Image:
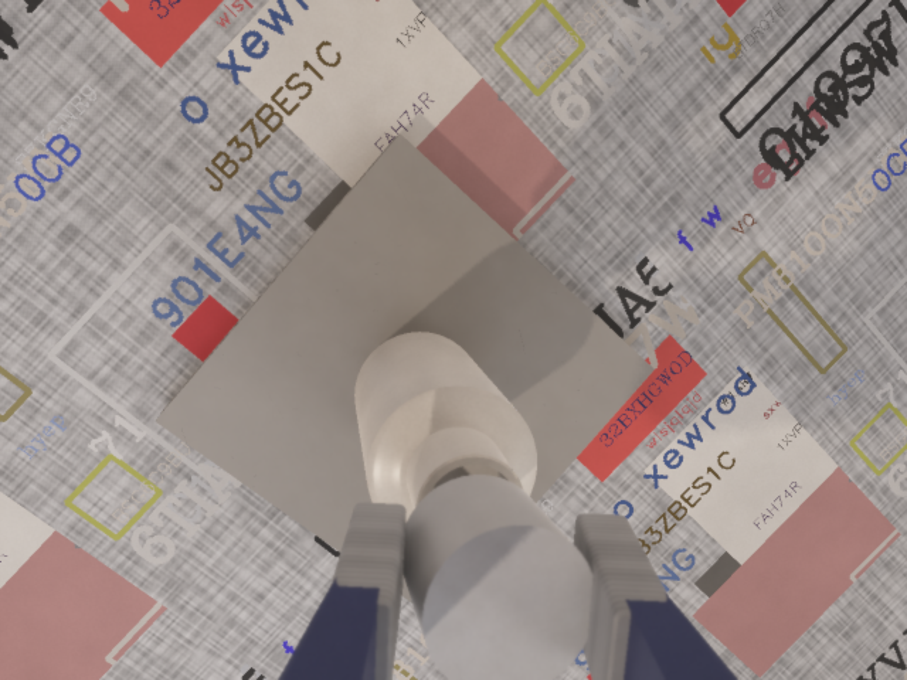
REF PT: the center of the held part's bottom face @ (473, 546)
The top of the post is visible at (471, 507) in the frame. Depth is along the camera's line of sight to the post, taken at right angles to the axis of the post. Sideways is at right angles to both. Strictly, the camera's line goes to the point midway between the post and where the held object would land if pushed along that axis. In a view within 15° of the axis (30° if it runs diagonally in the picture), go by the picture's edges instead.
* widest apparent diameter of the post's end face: 107 px
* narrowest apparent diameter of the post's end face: 97 px
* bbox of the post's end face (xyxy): [418, 457, 523, 557]
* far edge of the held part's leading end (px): (501, 607)
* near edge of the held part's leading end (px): (444, 482)
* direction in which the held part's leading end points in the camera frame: [-0.21, -0.13, 0.97]
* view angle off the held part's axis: 27°
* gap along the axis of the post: 15.8 mm
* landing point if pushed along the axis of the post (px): (458, 509)
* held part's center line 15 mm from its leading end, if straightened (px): (491, 589)
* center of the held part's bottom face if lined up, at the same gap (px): (488, 544)

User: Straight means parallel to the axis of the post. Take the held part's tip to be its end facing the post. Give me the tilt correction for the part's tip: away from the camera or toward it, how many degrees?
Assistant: Toward the camera, 3°

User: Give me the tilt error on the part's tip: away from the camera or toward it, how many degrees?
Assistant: Away from the camera, 3°

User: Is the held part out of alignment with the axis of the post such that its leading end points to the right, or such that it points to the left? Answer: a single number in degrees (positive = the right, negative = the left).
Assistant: -3

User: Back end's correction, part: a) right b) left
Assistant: b
